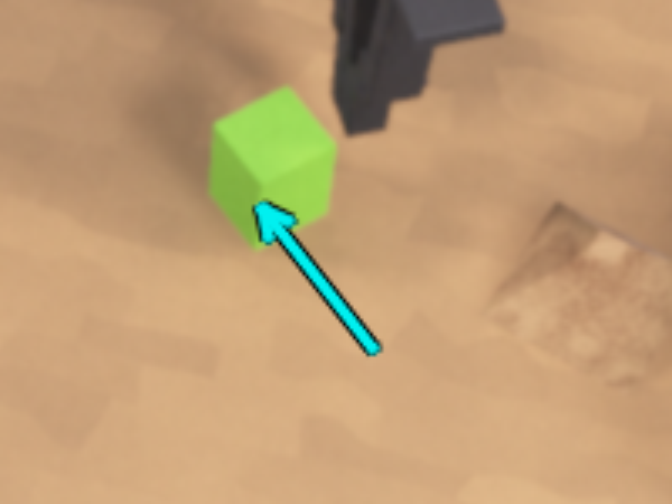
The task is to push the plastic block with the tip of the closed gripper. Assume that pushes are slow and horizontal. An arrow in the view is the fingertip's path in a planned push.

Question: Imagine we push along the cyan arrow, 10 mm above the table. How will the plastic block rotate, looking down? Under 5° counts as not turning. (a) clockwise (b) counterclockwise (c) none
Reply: a
